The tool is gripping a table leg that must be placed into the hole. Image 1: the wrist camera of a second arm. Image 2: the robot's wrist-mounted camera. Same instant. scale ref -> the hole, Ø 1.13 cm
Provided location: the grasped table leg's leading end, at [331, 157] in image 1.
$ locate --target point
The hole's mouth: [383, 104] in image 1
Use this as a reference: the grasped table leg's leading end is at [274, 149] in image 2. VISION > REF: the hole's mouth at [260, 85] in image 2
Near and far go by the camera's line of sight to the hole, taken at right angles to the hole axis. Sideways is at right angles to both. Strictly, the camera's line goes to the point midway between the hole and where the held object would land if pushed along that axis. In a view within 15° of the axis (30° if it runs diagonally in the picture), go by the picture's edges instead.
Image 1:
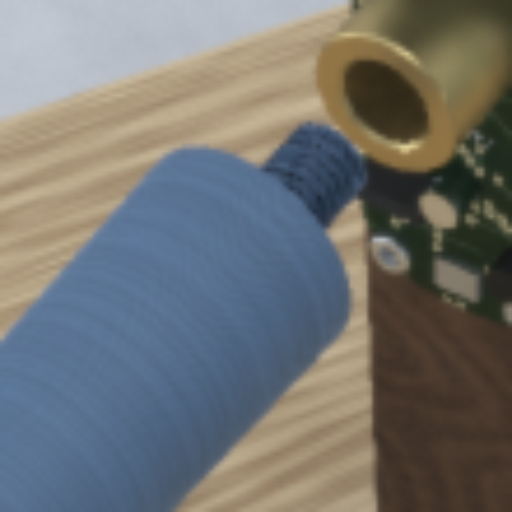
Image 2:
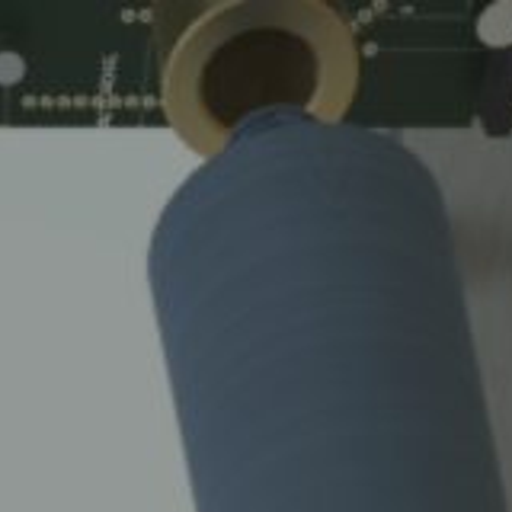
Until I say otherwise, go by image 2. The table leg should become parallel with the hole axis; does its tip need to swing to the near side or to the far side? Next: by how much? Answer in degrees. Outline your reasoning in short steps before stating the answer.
If it were straight, the table leg would be seen about 35° from end-on
It's seen about 35° from end-on
Its rear end leans 35 - 35 = 0°
=> 0°

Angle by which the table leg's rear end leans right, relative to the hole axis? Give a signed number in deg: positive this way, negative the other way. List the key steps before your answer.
Tip at [274, 149]
30 mm back along its center line: [317, 358]
If it were straight, that would be at [317, 358]
The difference has a component of 0.0 px left
At about 12.5 px/mm, that's 0.0 / 12.5 = 0.0 mm
Its rear end leans asin(0.0 / 30) = 0° that way
=> 0

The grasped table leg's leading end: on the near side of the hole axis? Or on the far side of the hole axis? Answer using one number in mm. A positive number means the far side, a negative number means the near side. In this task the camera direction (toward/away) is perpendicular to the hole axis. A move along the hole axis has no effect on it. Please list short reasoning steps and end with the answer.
Image 2: tip at [274, 149], hole at [260, 85]
Image 1: tip at [331, 157], hole at [383, 104]
Let g be the gap along the axis, d the offset away from image 2's camera, and s the offset to the right in image 2
s ≈ 0.1 mm
In image 2 it looks 5.8 mm out along the axis: 0.54 g + 0.84 d = 5.8
In image 1 it looks 8.0 mm out along the axis: 0.79 g + 0.47 d + 0.4 s = 8.0
Solving: g = 9.7 mm, d = 0.7 mm
=> 0.7
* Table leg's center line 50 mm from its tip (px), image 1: [41, 474]
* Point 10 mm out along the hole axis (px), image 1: [334, 158]
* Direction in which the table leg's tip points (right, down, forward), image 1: [0.56, -0.46, 0.69]
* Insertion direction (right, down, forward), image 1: [0.56, -0.46, 0.69]
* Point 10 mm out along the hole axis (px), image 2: [272, 145]
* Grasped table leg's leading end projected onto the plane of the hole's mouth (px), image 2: [262, 90]
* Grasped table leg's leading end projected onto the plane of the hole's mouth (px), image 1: [379, 104]
